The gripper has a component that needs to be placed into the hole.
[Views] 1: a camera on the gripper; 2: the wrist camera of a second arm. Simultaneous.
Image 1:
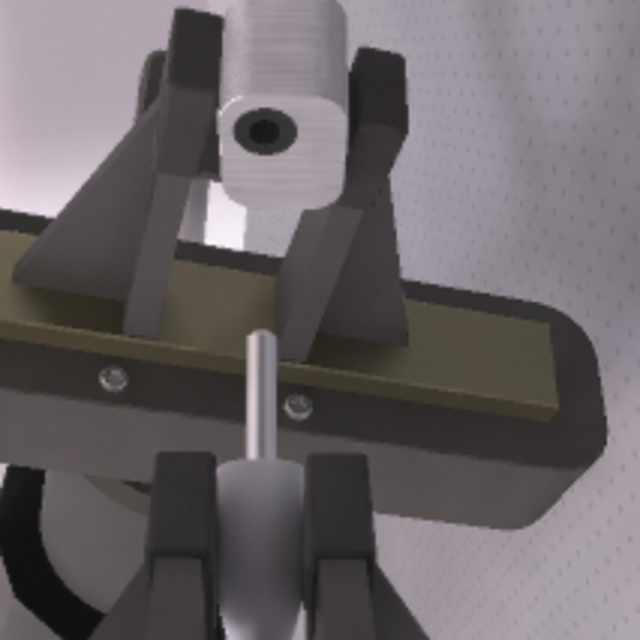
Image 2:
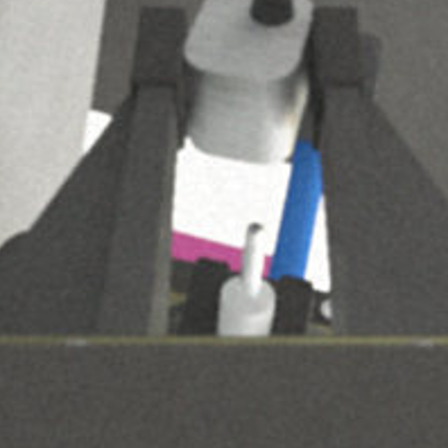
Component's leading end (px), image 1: (261, 334)
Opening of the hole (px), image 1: (265, 132)
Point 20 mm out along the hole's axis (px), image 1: (261, 249)
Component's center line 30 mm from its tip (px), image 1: (260, 562)
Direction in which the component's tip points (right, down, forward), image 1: [0.00, -0.98, 0.22]
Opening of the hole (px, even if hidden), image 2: (268, 97)
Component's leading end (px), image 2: (255, 225)
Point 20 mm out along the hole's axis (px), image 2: (265, 171)
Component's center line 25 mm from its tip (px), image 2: (245, 320)
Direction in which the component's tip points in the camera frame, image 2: [0.08, -0.89, -0.46]
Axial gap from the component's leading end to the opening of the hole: 28.5 mm
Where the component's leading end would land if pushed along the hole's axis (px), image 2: (259, 124)
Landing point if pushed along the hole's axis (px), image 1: (266, 166)

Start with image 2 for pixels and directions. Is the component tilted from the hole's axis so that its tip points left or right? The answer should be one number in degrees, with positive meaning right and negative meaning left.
4

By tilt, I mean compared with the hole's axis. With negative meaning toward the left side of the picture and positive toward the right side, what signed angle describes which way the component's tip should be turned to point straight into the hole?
-4°

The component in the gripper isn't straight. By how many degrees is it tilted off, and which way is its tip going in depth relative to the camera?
13°, tip away from the camera

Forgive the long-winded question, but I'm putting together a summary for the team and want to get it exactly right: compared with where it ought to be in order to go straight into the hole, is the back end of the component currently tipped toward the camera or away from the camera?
Toward

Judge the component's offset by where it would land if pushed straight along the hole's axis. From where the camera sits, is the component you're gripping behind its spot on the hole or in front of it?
In front

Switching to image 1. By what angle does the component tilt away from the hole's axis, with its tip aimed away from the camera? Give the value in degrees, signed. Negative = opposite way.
-14

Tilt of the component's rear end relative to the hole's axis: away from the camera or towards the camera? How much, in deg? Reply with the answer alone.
Away, 14°
